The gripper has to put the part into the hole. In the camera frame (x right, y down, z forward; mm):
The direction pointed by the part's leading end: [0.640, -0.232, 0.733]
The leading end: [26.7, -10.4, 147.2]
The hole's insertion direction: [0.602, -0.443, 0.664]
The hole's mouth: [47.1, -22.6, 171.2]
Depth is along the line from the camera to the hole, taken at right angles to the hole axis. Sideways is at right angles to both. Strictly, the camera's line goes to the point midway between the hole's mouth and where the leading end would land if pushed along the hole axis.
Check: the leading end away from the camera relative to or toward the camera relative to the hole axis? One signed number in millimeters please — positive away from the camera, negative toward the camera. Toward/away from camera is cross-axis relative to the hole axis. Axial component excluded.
-2

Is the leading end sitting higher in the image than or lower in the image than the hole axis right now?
Higher

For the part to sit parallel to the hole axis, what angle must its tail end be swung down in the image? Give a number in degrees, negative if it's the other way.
10.5

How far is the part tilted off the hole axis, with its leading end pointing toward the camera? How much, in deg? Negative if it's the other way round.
-7.7
